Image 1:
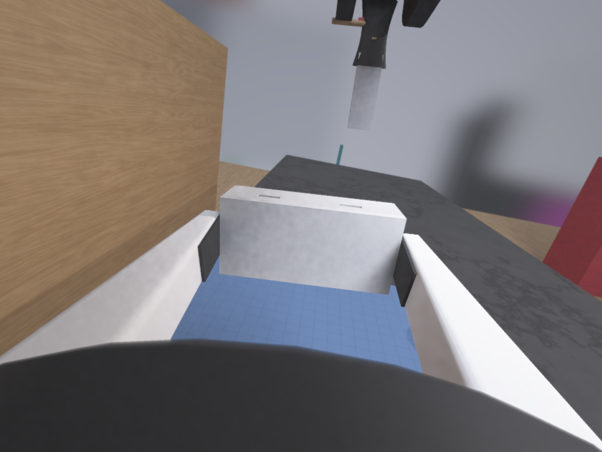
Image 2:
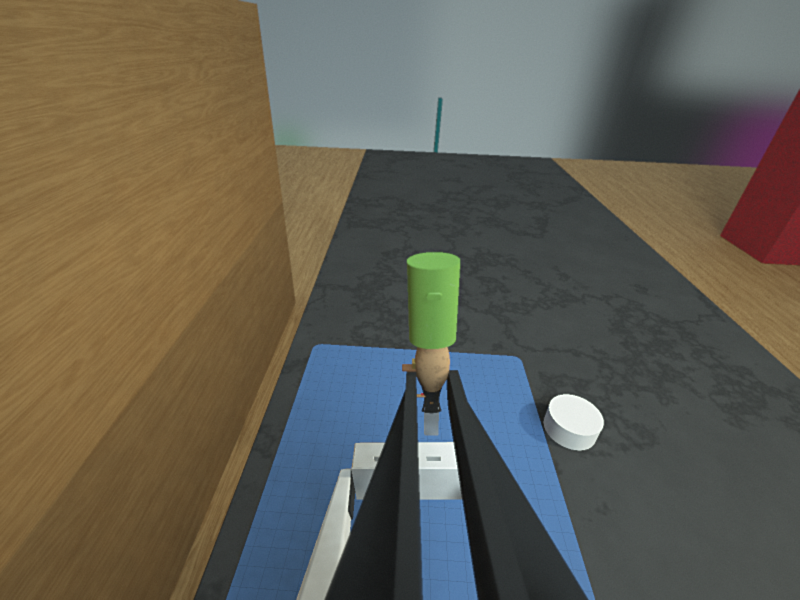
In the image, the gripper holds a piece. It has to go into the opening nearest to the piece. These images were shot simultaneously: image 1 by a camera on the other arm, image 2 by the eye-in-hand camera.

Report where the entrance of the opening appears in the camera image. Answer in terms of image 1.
(350, 205)
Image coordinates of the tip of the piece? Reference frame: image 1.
(359, 129)
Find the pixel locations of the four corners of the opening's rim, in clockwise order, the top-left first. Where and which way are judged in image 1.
(338, 203), (361, 205), (362, 208), (339, 205)
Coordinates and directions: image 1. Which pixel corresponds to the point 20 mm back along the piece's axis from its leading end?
(371, 49)
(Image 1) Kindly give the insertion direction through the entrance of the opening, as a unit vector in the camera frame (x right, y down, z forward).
[-0.10, 0.93, 0.35]
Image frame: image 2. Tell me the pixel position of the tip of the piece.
(431, 433)
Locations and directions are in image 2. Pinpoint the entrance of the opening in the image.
(433, 458)
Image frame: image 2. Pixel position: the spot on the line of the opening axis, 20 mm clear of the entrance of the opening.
(433, 433)
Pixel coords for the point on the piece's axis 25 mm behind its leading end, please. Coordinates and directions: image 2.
(431, 396)
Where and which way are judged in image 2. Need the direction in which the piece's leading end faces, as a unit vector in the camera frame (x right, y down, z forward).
[0.04, 0.83, 0.56]
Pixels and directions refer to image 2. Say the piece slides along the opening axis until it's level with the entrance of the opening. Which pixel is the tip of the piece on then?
(430, 464)
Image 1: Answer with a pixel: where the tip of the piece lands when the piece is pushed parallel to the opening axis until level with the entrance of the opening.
(346, 207)
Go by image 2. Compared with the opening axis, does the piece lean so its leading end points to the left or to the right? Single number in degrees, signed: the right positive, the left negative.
0
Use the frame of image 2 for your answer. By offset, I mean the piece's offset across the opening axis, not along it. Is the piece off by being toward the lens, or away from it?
Toward the lens, 3.2 mm.
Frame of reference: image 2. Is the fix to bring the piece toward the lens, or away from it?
Away from the lens, 3.2 mm.
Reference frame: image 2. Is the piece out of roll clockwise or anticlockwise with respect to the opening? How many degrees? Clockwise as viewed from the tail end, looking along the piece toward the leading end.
0 degrees
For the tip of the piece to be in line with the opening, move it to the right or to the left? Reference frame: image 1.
Right
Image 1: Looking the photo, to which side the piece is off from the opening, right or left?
Left
